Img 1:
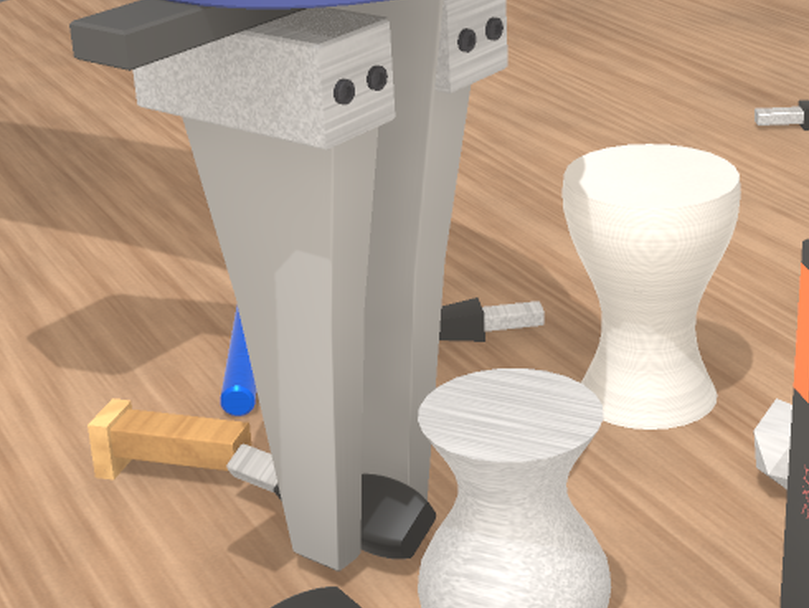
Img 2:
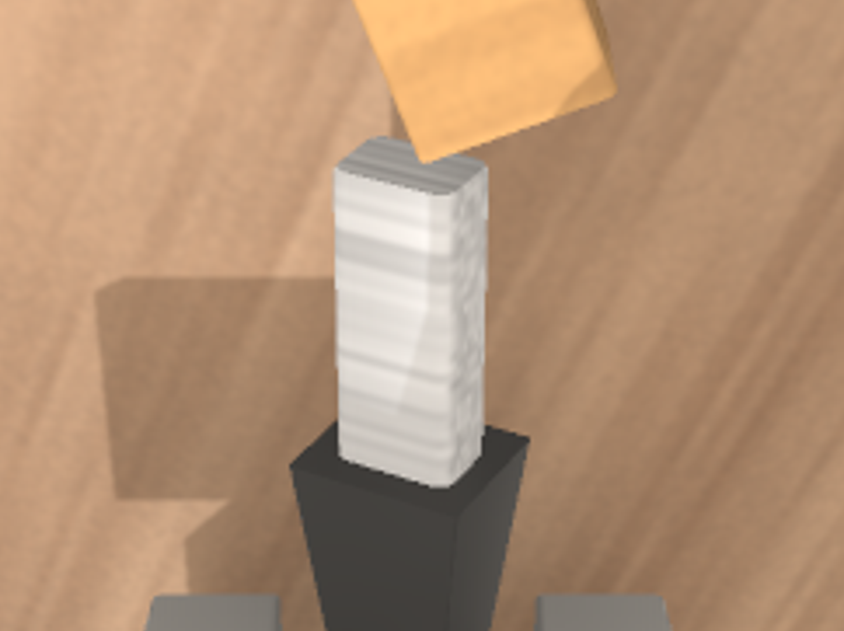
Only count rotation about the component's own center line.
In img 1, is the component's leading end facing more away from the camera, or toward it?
away
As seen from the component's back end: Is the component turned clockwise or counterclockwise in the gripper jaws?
counterclockwise
